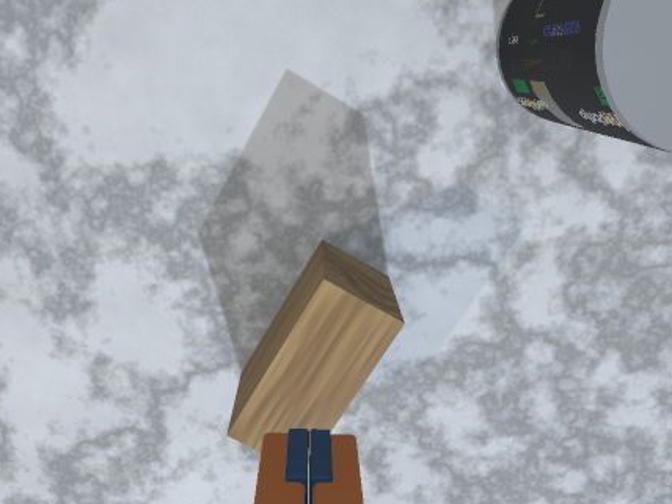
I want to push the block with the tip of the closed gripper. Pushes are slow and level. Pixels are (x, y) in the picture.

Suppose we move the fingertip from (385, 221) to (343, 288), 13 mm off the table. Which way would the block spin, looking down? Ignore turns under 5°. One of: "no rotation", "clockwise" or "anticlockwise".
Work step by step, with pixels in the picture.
In the picture, it goes mostly down.
The center of mass is at (312, 351). Projected to the push's height, it's at (312, 336).
The push's line passes through the center of mass.
Pushing down, through the center of mass, slides it with almost no turn.
Answer: no rotation
